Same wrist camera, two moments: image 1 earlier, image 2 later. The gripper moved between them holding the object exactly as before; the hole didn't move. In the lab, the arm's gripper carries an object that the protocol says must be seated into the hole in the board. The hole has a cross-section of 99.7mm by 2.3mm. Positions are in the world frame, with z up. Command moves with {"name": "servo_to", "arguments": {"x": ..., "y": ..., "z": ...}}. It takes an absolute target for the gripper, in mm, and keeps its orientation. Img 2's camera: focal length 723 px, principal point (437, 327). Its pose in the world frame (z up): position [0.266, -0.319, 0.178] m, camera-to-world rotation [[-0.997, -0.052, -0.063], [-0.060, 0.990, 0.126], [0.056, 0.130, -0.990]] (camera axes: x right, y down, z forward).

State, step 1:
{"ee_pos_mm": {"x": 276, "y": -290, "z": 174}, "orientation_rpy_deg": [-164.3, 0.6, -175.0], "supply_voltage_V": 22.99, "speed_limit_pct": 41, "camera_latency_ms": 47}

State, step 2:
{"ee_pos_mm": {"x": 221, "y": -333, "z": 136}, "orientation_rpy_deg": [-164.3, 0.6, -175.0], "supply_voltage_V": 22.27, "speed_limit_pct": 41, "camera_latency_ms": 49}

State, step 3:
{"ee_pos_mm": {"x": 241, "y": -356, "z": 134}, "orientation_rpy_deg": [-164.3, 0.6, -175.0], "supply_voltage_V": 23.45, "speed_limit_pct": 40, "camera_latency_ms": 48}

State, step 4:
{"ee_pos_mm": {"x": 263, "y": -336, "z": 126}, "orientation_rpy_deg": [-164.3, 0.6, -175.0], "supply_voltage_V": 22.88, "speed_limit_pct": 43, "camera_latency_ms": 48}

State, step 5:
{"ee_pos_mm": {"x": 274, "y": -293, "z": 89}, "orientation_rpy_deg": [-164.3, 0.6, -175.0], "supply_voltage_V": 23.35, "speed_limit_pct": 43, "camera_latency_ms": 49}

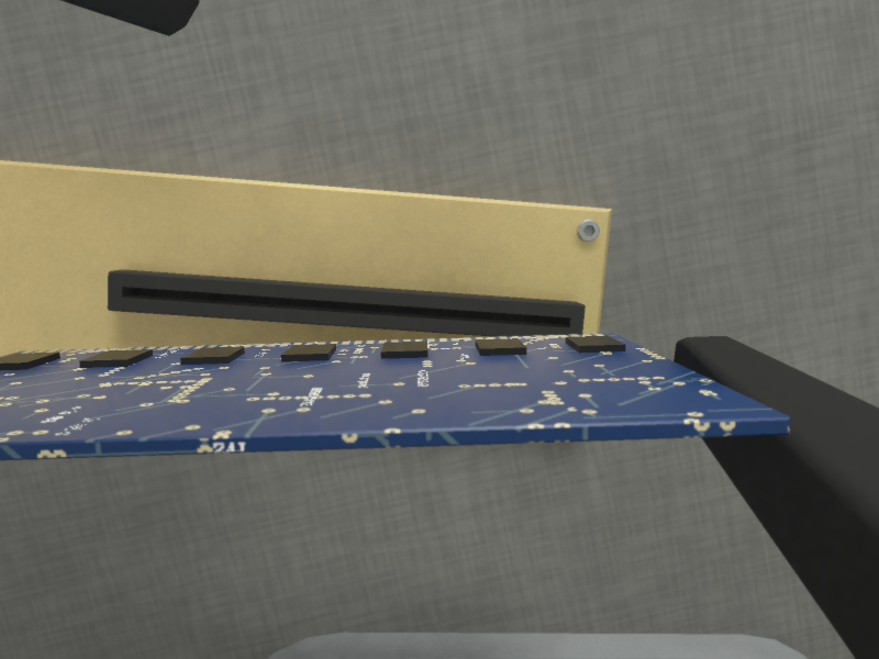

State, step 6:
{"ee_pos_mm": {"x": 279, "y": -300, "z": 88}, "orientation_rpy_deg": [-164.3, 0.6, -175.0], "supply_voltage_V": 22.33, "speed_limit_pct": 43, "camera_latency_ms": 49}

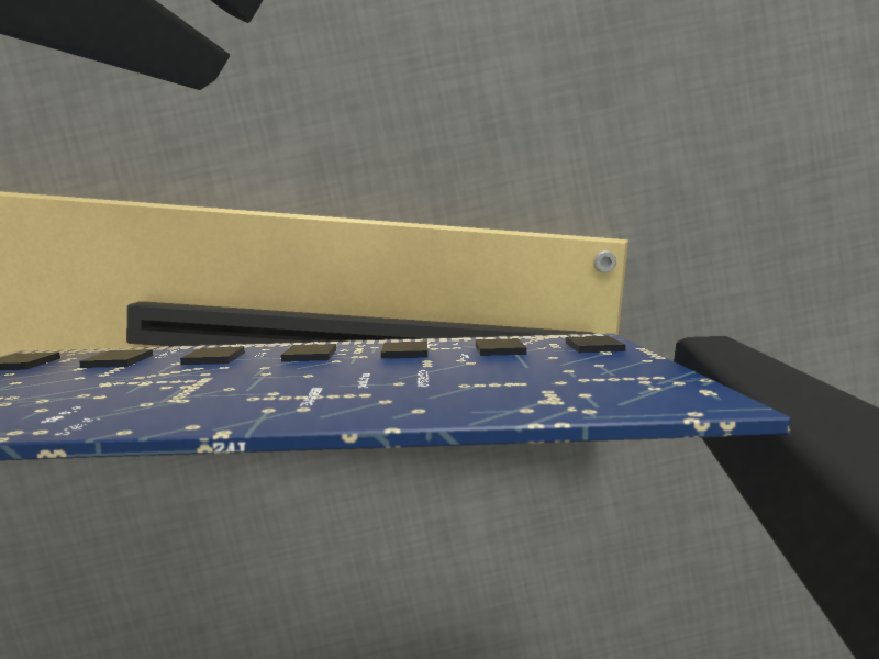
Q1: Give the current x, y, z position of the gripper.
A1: {"x": 279, "y": -300, "z": 88}
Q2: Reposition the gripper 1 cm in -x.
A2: {"name": "servo_to", "arguments": {"x": 269, "y": -300, "z": 88}}
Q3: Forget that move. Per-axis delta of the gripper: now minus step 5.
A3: {"x": 5, "y": -7, "z": -1}
